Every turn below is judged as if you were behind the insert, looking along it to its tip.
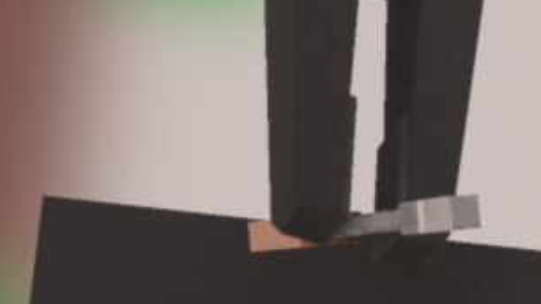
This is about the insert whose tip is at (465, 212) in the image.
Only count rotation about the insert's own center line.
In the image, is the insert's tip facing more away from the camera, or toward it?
Toward
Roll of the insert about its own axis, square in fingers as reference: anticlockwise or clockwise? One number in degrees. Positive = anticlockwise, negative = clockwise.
-20
